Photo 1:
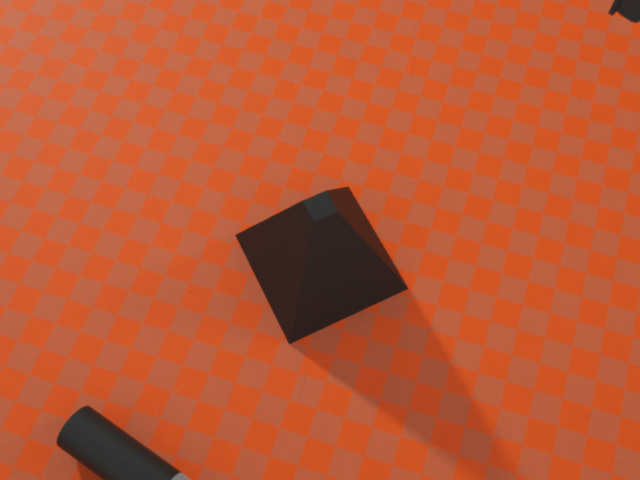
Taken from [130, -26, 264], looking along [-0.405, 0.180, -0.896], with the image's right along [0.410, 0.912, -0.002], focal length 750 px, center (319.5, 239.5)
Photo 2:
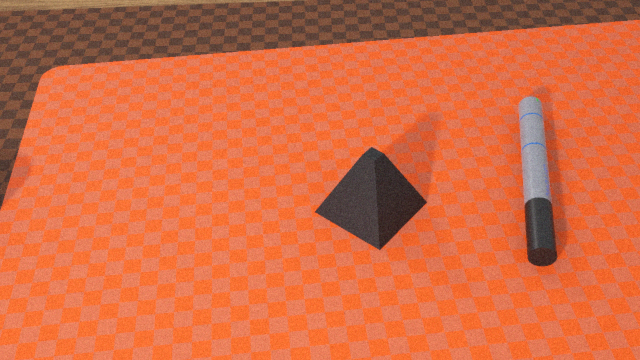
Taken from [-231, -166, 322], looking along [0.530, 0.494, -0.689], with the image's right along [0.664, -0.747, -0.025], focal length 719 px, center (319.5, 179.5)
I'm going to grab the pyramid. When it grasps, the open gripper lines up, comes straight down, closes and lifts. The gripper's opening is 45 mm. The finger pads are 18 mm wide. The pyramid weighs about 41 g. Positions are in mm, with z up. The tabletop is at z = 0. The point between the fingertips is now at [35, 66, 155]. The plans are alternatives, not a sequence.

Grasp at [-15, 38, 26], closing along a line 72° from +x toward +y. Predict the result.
The fingers miss it, and close on air.

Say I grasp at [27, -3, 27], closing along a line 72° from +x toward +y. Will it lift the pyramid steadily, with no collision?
No.
